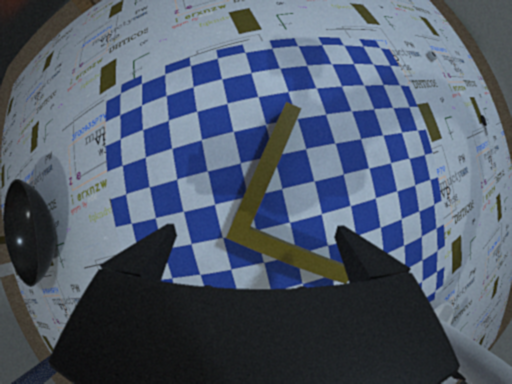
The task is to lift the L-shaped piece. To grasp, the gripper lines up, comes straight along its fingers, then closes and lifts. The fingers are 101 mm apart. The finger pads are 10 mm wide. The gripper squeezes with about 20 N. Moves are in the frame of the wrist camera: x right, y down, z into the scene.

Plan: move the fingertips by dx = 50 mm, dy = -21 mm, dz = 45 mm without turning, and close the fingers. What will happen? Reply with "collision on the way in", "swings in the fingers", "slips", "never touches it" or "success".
collision on the way in

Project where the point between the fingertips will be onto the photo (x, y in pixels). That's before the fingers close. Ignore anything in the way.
[315, 196]

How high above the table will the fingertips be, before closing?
12 mm
